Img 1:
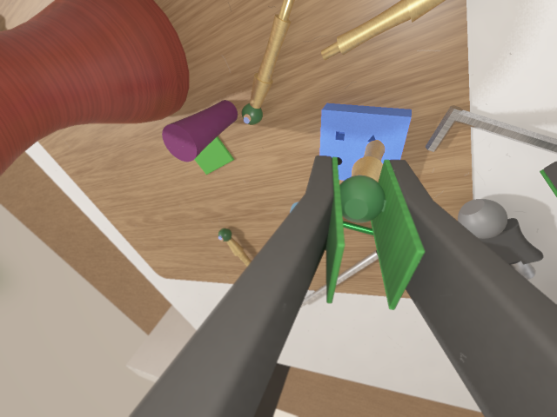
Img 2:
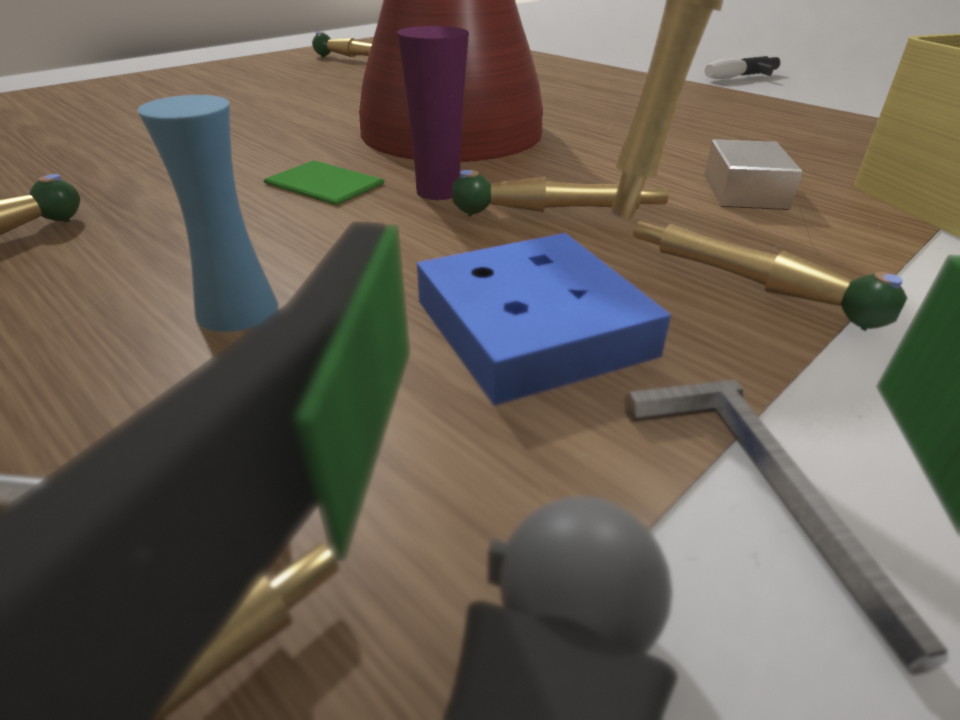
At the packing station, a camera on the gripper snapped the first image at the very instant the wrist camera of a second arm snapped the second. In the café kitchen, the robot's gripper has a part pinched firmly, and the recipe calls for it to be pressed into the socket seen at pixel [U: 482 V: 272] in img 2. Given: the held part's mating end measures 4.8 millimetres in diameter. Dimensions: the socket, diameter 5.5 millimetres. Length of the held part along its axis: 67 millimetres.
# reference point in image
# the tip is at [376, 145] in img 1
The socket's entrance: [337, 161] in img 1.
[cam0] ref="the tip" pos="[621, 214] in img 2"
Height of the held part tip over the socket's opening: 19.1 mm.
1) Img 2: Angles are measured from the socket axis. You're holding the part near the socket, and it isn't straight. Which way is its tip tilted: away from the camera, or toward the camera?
toward

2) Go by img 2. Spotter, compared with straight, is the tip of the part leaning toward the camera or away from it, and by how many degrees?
Toward the camera, 5.9°

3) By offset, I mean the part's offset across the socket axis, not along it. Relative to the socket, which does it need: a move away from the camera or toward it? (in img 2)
away

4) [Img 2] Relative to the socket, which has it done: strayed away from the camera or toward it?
toward
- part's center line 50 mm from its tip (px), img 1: [364, 184]
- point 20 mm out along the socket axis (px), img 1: [329, 178]
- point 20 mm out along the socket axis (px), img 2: [483, 191]
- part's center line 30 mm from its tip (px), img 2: [672, 56]
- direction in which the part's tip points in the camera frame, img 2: [-0.19, 0.83, 0.52]
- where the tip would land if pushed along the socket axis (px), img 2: [609, 294]
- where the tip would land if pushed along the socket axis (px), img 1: [381, 128]

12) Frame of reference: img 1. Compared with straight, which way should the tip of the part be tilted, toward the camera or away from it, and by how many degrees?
Toward the camera, 11.3°

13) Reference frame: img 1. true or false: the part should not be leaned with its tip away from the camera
true
